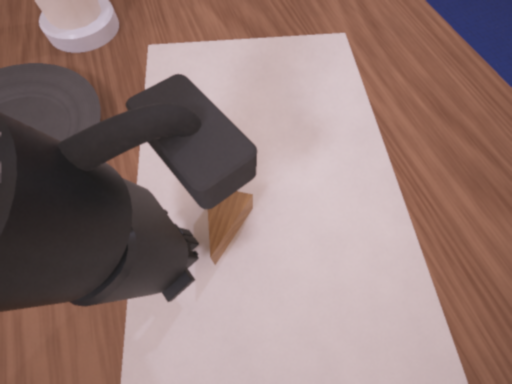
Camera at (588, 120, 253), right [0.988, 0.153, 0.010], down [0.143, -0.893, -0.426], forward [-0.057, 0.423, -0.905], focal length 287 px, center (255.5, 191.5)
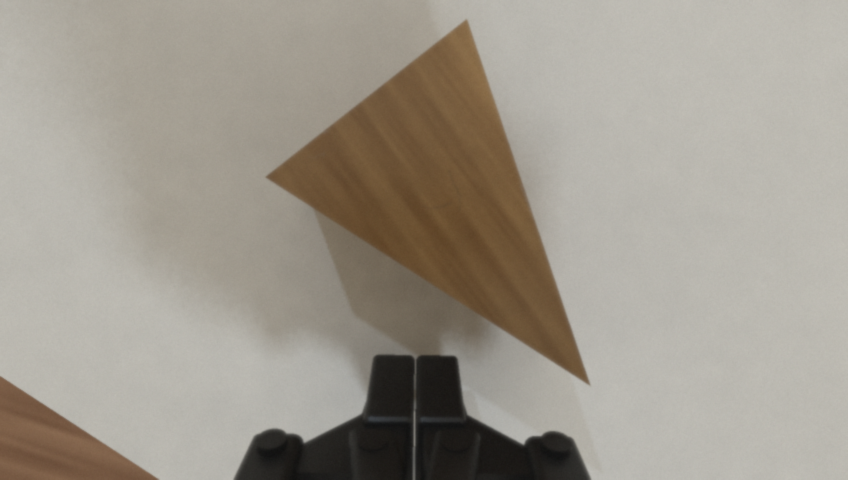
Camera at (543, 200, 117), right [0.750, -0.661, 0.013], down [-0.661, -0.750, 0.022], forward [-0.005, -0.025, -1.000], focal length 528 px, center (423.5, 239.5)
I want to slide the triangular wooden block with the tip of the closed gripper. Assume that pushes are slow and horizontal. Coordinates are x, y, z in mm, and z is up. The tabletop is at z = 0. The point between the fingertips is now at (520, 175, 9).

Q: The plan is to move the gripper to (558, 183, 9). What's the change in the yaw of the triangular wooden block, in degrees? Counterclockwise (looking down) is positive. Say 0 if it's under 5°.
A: 45

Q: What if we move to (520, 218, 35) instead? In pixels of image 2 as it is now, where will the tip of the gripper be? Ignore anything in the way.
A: (229, 242)
